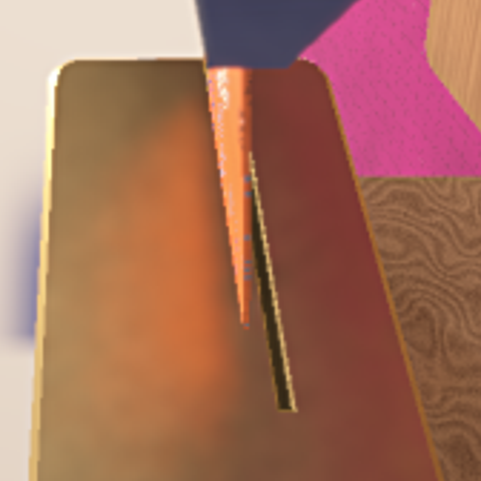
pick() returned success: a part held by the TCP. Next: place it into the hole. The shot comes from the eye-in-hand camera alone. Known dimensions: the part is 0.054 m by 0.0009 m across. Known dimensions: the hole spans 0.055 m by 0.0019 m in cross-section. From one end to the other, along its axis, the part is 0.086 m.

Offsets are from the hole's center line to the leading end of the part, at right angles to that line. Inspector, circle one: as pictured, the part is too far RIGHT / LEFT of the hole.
Left
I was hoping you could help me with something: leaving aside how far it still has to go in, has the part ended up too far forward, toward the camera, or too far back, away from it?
back
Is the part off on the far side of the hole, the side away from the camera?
Yes
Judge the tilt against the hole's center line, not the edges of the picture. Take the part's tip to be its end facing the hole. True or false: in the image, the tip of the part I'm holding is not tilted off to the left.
True
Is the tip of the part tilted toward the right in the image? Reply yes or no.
yes
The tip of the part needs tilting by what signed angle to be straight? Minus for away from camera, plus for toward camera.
-3°
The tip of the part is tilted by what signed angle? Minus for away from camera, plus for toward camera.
+3°
